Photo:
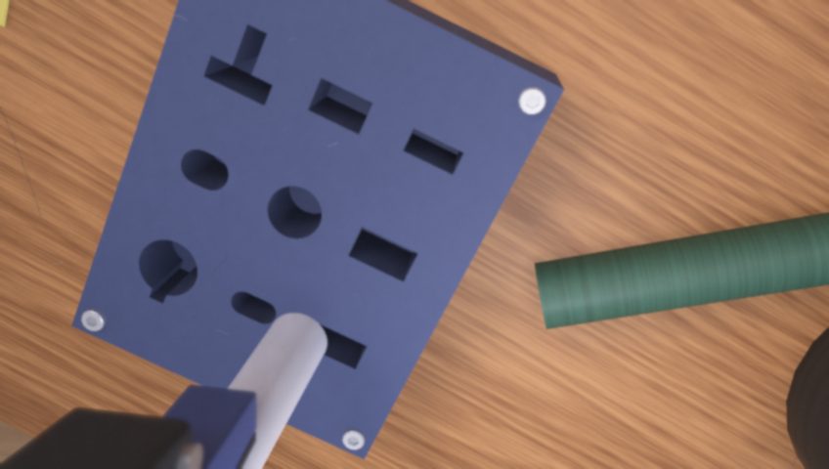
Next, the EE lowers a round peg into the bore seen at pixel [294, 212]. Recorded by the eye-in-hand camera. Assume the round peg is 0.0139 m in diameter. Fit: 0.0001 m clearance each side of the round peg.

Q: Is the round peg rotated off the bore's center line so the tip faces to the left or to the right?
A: Right
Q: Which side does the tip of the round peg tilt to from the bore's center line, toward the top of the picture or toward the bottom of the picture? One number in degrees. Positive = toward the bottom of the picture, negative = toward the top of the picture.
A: -5
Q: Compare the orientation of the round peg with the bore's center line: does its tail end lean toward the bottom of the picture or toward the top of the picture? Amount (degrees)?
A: Down, 5°
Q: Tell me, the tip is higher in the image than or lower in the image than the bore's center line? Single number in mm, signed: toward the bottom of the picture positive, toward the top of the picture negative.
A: 24
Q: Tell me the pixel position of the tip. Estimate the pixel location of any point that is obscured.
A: (300, 335)
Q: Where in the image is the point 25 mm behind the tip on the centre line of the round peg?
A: (261, 398)
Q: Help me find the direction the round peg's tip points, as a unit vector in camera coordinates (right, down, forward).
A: [0.18, -0.41, 0.89]
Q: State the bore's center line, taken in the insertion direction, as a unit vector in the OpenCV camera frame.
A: [0.10, -0.34, 0.94]
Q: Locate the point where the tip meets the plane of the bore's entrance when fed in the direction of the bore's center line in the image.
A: (321, 297)
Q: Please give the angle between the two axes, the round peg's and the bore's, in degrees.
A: 7°
